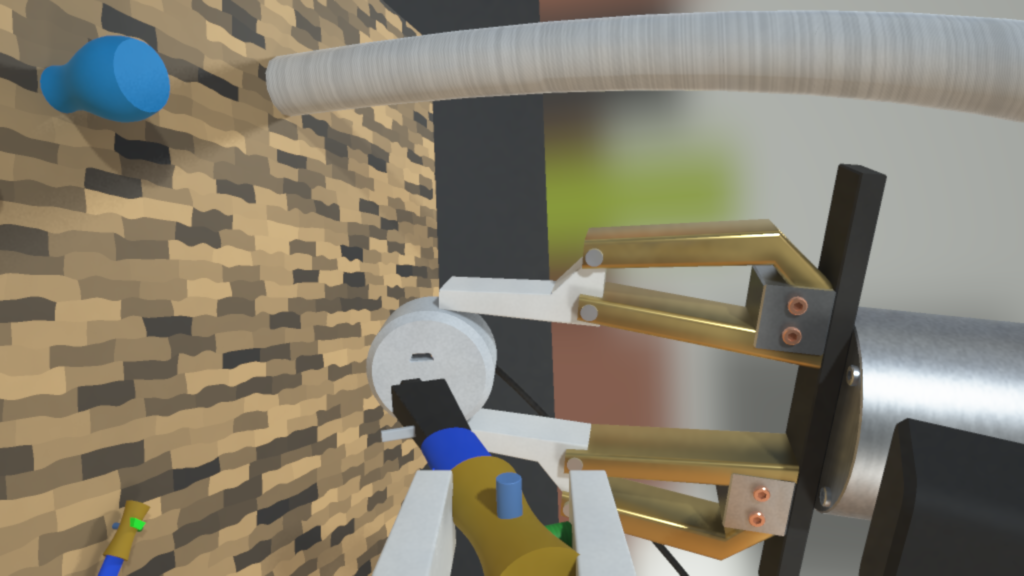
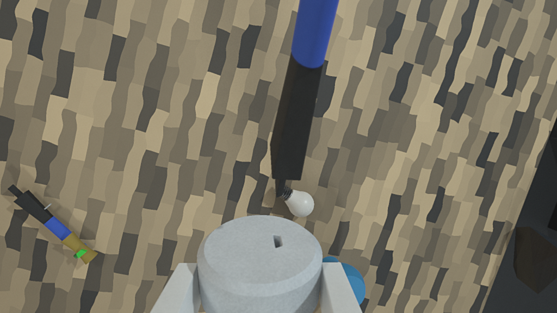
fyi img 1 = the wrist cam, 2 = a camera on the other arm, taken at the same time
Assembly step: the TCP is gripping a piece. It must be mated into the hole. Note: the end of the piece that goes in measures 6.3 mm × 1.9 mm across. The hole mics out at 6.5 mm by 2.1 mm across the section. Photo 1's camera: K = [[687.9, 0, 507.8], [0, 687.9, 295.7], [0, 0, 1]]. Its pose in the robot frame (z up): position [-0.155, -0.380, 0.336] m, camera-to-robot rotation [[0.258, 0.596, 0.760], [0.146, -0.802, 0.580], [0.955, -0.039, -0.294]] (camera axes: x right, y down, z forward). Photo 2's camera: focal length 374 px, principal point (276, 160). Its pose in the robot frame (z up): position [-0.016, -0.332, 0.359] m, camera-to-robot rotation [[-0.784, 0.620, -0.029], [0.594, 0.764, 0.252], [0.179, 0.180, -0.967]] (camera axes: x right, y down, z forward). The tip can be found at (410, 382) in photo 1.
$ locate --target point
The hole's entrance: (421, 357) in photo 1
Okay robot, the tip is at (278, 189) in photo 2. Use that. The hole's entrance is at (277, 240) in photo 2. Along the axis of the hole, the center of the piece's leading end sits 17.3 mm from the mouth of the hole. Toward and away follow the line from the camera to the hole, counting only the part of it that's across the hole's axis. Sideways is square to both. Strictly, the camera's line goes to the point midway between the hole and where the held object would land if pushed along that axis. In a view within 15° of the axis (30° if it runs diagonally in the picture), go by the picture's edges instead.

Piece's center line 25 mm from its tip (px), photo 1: (431, 415)
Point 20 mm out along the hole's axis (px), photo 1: (408, 386)
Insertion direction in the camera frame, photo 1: [0.04, -0.29, 0.96]
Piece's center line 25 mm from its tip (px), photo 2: (293, 119)
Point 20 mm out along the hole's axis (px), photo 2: (278, 180)
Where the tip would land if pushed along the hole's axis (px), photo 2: (277, 240)
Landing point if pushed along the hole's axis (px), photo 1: (421, 357)
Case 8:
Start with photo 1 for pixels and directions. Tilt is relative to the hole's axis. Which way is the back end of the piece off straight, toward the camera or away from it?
Toward the camera, by 14°.
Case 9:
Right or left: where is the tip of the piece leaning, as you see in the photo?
left
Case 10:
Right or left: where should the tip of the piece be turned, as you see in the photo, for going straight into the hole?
right
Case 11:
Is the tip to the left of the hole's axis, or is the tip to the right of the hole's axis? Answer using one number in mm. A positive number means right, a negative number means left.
0.0
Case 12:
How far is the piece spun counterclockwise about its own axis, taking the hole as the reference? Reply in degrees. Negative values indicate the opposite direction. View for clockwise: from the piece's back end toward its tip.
-3
